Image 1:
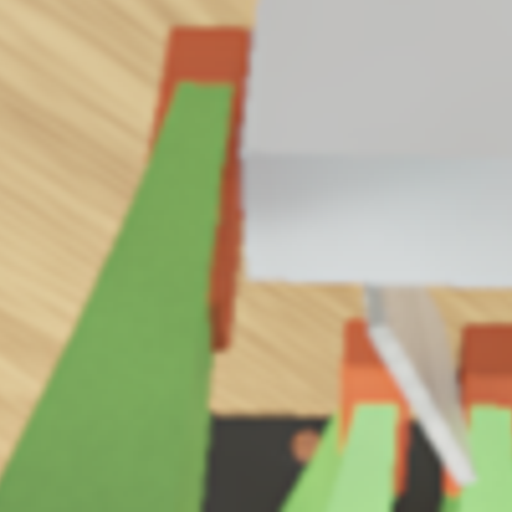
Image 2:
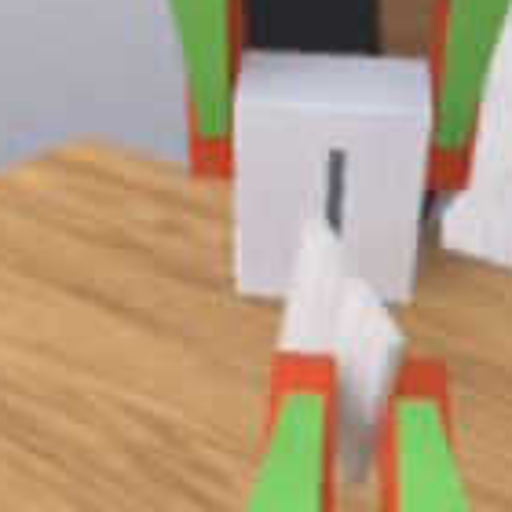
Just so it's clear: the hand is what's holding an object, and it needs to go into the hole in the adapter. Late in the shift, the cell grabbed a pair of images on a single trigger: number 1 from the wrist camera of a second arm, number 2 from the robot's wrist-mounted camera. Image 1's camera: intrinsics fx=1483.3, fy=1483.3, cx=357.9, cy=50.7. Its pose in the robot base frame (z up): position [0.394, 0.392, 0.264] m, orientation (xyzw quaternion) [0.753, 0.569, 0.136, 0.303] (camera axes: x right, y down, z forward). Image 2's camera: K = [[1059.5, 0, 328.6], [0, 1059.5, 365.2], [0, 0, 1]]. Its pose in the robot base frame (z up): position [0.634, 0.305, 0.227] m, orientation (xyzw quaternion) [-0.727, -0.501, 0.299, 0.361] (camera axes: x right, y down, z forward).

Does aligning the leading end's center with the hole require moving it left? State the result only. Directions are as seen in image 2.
no

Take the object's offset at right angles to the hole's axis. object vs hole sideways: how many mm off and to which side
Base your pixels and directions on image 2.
5.0 mm, left

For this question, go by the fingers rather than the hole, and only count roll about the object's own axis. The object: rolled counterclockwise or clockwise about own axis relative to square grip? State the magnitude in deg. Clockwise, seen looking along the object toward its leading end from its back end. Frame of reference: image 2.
clockwise, 8°

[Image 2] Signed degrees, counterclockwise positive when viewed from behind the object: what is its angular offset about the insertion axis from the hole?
-9

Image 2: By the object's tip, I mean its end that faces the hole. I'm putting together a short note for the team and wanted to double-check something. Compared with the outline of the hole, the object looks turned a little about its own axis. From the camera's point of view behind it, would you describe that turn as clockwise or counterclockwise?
Clockwise
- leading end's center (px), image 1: (364, 244)
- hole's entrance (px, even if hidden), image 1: (417, 134)
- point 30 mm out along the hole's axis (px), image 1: (404, 309)
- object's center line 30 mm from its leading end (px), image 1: (447, 391)
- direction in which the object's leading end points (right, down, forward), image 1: [-0.34, -0.69, -0.64]
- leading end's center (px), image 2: (297, 280)
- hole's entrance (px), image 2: (333, 217)
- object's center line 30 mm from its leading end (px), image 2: (371, 408)
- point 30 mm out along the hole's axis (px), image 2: (328, 332)
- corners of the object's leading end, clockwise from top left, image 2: (304, 209), (317, 209), (290, 344), (277, 345)
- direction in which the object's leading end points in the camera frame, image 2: [-0.34, -0.61, 0.72]
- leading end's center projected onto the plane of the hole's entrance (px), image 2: (302, 215)
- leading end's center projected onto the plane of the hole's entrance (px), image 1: (368, 133)

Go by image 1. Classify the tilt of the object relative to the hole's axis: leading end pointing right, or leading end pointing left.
left

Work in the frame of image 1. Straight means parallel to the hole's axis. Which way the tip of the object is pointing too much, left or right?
It points too much to the left.

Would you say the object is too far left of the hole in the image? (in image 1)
Yes

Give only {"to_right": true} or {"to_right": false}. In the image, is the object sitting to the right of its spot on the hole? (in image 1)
{"to_right": false}
